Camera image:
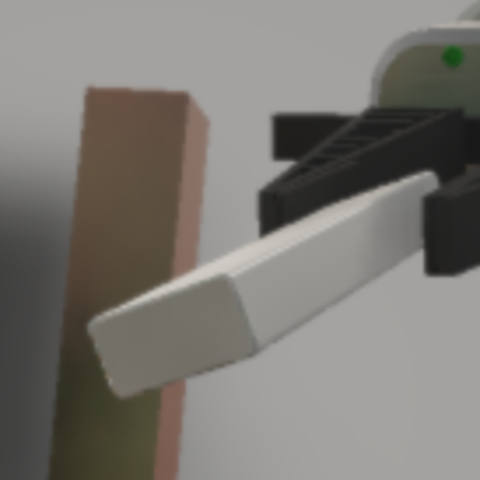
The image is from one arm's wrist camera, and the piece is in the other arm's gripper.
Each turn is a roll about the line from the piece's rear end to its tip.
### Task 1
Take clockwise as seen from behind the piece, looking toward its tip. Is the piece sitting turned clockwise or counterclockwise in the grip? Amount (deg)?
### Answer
clockwise, 20°
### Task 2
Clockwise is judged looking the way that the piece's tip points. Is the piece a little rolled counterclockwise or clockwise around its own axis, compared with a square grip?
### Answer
clockwise
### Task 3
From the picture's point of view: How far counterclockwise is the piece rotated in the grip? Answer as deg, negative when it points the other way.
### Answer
20
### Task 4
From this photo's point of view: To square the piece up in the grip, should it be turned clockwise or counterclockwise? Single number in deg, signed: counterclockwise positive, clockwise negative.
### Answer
-20
